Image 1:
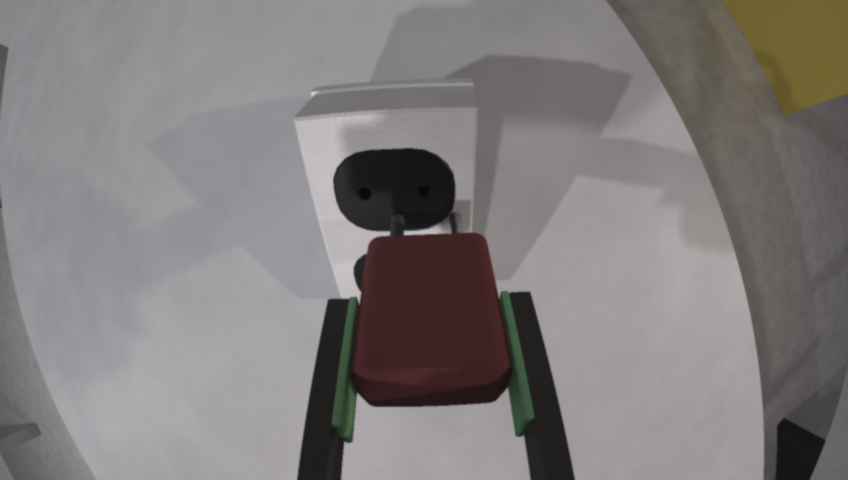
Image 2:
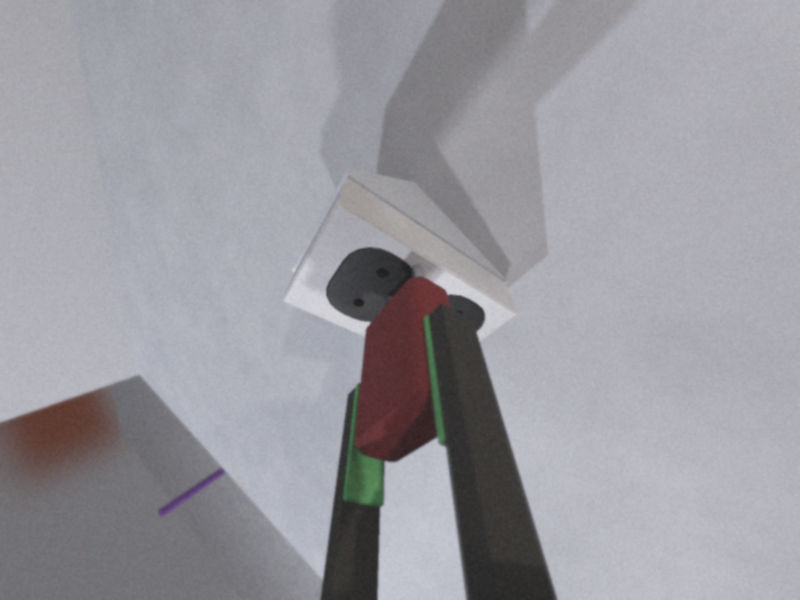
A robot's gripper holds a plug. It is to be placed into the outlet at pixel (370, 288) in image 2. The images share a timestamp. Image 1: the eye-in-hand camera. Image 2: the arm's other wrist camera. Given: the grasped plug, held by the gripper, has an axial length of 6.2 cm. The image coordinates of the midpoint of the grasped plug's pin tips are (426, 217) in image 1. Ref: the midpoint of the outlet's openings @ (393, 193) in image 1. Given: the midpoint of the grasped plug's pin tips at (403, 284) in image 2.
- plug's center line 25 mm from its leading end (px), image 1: (428, 271)
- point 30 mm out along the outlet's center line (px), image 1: (384, 258)
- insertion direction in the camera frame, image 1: [0.01, -0.65, 0.76]
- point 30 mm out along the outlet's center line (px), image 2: (363, 345)
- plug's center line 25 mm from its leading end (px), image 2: (405, 328)
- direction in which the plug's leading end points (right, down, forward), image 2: [-0.02, -0.65, 0.76]
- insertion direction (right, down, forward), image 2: [-0.01, -0.67, 0.74]
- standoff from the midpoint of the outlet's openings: 0.5 mm
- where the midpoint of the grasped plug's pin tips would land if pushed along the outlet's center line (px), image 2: (403, 283)
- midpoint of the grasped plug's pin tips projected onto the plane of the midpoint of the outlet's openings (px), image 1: (426, 216)
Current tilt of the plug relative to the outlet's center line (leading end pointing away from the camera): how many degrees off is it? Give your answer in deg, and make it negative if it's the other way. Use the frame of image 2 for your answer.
1
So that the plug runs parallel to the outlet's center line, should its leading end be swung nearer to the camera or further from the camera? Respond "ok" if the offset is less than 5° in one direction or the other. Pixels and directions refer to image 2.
ok
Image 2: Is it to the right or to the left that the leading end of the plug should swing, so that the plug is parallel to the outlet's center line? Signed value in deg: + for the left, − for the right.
-1
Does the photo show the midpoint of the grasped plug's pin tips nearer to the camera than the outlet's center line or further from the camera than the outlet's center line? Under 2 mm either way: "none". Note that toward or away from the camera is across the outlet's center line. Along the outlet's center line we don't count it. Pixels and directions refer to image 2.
nearer
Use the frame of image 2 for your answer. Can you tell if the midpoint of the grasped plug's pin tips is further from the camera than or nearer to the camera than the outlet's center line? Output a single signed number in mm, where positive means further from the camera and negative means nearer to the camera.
-3.8
